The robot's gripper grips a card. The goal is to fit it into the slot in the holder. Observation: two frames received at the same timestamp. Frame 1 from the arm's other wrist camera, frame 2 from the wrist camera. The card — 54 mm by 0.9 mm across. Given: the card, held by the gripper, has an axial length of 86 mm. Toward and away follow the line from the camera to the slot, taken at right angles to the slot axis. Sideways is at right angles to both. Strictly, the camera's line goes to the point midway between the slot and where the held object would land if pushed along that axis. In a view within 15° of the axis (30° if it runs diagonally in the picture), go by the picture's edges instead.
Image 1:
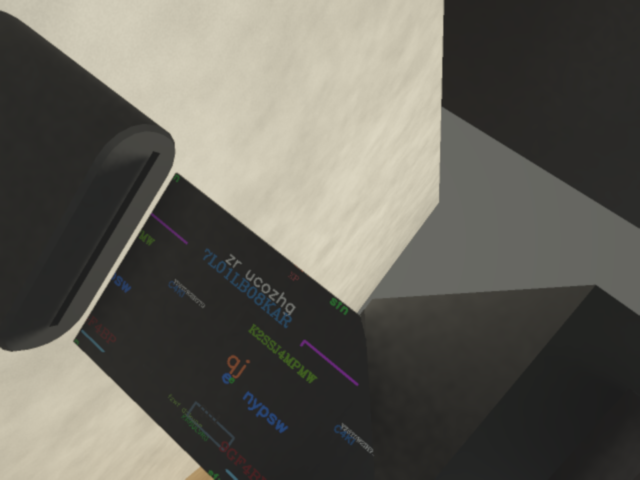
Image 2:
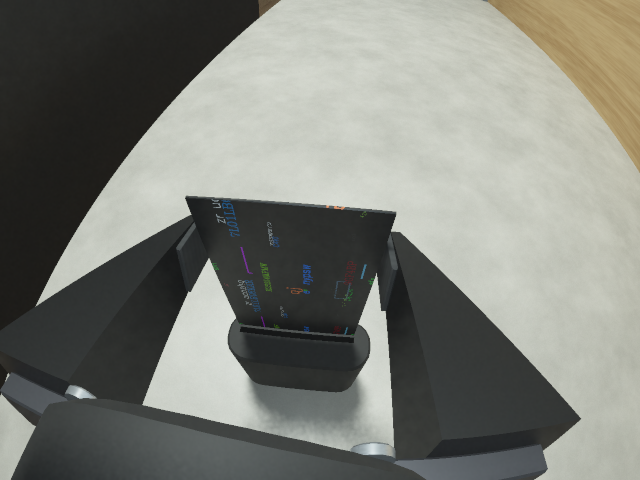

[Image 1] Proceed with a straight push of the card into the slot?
Yes. It's lined up and straight, so guide it straight in.
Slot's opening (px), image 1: [103, 242]
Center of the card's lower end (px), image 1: [123, 259]
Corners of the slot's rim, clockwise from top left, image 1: [153, 151], [160, 153], [57, 325], [48, 327]
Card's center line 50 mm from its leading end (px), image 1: [268, 387]
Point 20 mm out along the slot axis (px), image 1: [156, 289]
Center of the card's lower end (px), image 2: [296, 329]
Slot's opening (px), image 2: [296, 335]
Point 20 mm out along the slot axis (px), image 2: [295, 320]
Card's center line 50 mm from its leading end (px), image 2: [291, 276]
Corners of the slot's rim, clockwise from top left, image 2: [240, 326], [354, 337], [354, 343], [239, 331]
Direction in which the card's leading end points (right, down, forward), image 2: [-0.04, 0.59, 0.81]
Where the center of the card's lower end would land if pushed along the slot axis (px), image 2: [296, 335]
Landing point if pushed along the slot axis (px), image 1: [103, 242]
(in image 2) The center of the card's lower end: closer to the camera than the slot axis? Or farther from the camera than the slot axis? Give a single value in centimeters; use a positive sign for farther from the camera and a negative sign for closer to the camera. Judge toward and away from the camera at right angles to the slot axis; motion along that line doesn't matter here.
0.02
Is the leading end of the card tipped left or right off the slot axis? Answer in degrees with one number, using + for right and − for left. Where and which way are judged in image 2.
0.0
